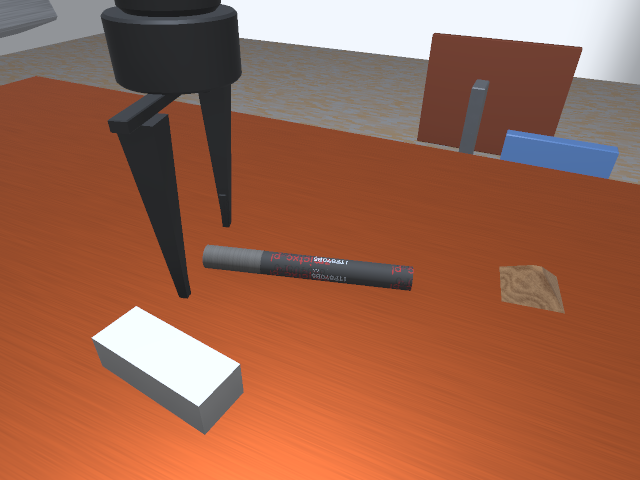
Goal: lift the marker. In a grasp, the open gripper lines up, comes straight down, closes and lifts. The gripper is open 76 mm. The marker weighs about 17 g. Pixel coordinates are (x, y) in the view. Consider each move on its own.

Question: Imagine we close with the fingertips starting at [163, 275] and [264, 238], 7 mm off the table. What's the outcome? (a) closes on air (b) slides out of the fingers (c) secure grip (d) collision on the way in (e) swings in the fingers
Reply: b

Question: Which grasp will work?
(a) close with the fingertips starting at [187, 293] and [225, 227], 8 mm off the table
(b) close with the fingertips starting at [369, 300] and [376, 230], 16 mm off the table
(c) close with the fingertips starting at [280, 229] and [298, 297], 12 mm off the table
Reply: (a)

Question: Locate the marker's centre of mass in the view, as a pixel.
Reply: [306, 267]
